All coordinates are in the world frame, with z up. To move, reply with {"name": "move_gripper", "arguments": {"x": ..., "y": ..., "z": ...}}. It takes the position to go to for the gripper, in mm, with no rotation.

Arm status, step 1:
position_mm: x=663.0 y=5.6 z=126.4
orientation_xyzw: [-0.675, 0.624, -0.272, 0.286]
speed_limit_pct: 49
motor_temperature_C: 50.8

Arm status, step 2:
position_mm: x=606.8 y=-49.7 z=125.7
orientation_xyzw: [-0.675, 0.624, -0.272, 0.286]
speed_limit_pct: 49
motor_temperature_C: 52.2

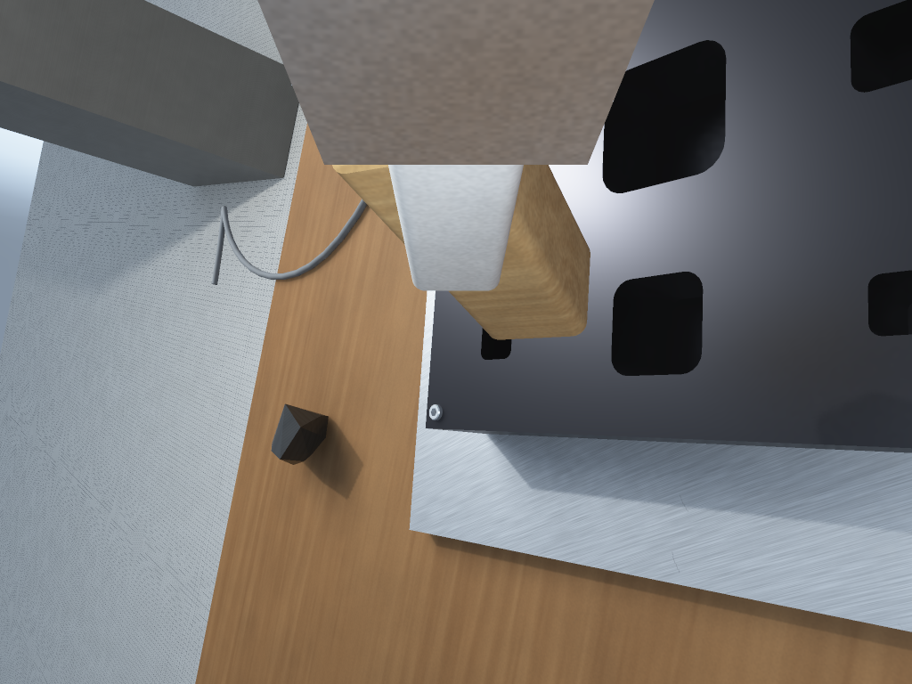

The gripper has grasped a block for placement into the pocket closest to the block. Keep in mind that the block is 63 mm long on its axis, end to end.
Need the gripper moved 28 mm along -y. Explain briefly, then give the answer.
Now at x=606.8 y=-49.7 z=125.7
Move by x=0.0 y=-28.0 z=0.0
x: 606.8 + 0.0 = 606.8
y: -49.7 - 28.0 = -77.7
z: 125.7 + 0.0 = 125.7
Answer: {"name": "move_gripper", "arguments": {"x": 606.8, "y": -77.7, "z": 125.7}}

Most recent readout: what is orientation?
[-0.675, 0.624, -0.272, 0.286]

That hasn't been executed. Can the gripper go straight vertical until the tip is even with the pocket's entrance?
{"name": "move_gripper", "arguments": {"x": 606.8, "y": -49.7, "z": 76.0}}

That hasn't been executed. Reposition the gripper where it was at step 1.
{"name": "move_gripper", "arguments": {"x": 663.0, "y": 5.6, "z": 126.4}}
